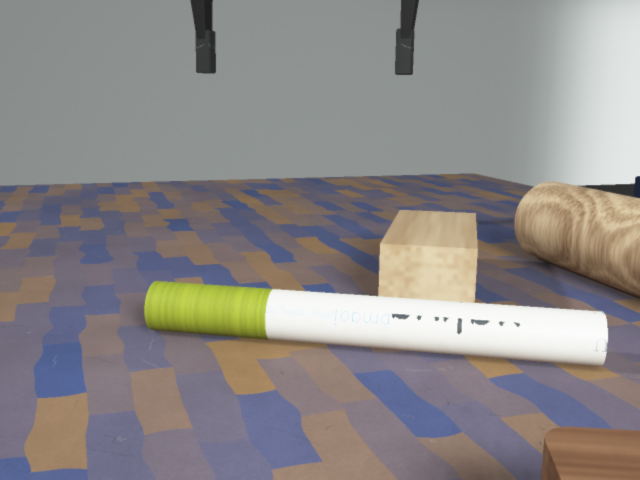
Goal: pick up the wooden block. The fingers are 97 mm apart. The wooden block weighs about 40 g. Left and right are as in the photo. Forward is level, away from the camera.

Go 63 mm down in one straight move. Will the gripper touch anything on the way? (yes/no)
no
